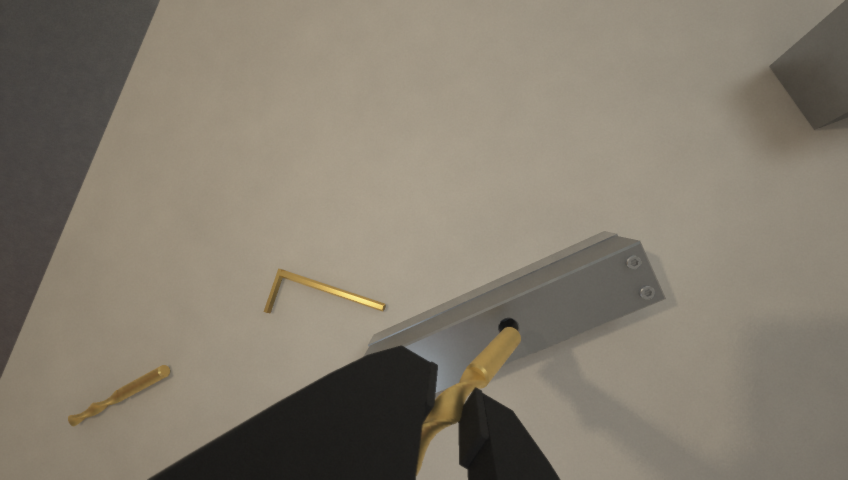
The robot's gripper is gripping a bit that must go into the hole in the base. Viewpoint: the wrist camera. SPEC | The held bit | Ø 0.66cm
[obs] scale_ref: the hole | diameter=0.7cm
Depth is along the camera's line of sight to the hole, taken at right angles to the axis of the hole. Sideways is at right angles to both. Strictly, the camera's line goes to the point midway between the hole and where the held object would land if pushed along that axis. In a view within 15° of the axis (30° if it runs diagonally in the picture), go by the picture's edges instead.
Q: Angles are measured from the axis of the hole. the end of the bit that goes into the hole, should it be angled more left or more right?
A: left

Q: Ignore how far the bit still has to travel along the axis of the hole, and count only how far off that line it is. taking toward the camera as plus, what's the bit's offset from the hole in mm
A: +2.2 mm

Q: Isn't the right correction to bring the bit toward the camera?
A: No
